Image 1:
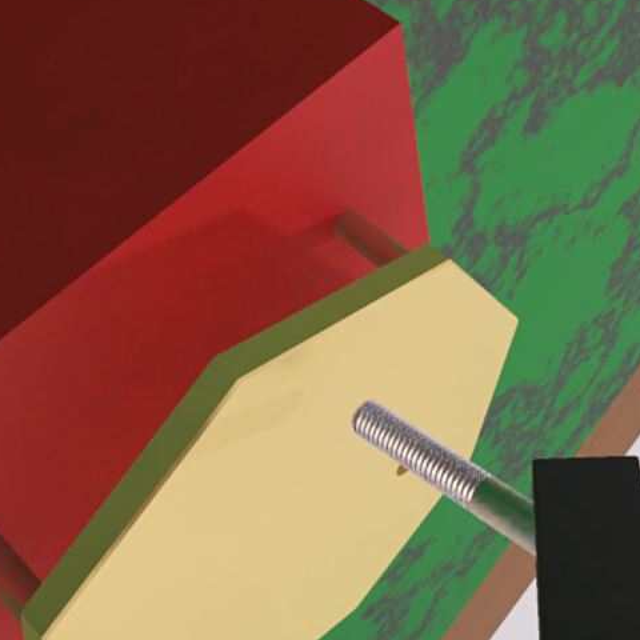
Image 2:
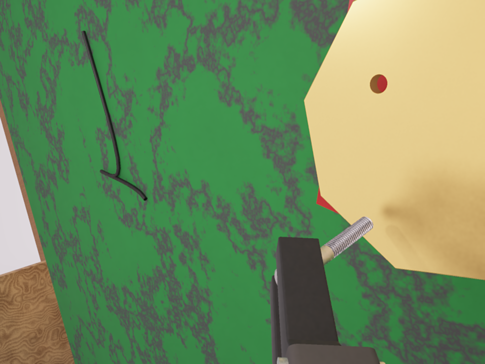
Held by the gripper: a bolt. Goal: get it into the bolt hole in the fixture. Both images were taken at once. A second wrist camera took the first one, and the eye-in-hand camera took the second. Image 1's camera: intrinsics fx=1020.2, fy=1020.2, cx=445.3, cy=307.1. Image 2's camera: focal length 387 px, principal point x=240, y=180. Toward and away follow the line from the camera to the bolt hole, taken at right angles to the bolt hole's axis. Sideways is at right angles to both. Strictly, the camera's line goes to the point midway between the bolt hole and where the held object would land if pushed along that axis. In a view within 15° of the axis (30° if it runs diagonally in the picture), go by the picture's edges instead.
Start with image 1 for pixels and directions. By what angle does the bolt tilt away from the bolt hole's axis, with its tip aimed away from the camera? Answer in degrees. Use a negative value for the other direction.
12
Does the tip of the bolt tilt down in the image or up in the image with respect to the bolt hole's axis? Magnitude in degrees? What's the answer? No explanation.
6° down
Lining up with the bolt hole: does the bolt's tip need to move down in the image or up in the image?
Down
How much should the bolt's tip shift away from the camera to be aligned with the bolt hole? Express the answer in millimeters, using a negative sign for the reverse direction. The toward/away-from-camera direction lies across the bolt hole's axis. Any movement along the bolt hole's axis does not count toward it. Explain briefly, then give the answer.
Image 1: tip at x=364, y=416, bolt hole at x=408, y=461
Image 2: tip at x=367, y=222, bolt hole at x=378, y=84
Let g be the gap along the axis, d the offset away from image 1's camera, and s the offset downward in image 1
s ≈ -0.7 mm
In image 1 it looks -8.0 mm out along the axis: 0.94 g + 0.33 d = -8.0
In image 2 it looks 43.8 mm across the axis (down is positive): -1.0 d + 0.01 s = 43.8
Solving: g = 6.9 mm, d = -43.8 mm
So: 43.8
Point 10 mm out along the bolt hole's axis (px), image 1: x=452, y=499
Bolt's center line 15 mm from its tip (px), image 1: x=452, y=474
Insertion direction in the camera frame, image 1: [-0.73, -0.56, 0.39]
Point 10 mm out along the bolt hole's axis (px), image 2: x=361, y=85
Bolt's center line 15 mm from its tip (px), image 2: x=338, y=244
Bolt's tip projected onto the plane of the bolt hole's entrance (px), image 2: x=377, y=217
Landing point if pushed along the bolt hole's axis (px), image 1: x=326, y=383
